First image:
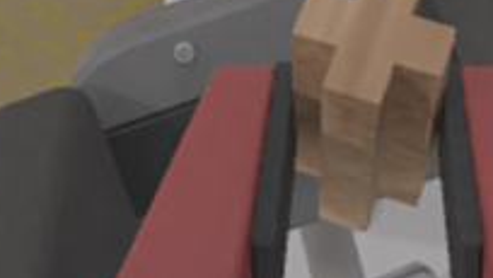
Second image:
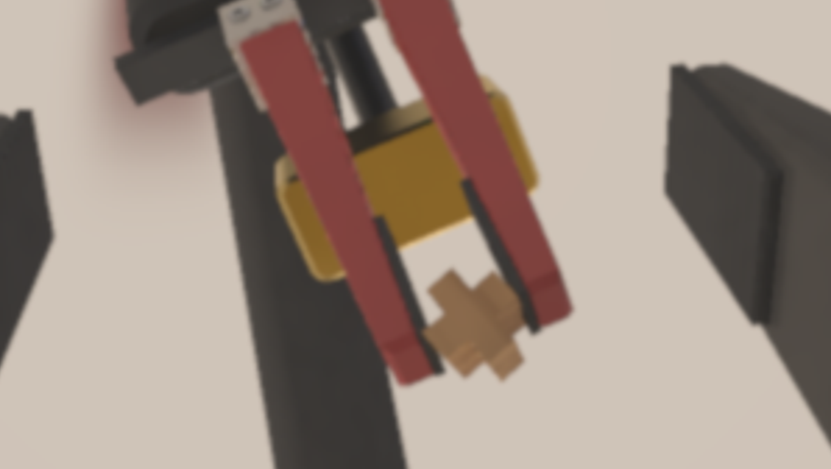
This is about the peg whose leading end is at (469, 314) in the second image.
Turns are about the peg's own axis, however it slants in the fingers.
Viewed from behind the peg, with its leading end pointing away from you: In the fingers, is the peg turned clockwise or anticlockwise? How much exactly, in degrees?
Clockwise, 18 degrees

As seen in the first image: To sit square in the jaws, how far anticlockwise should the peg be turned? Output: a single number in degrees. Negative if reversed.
18

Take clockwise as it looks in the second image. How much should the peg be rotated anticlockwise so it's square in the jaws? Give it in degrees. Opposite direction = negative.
-18
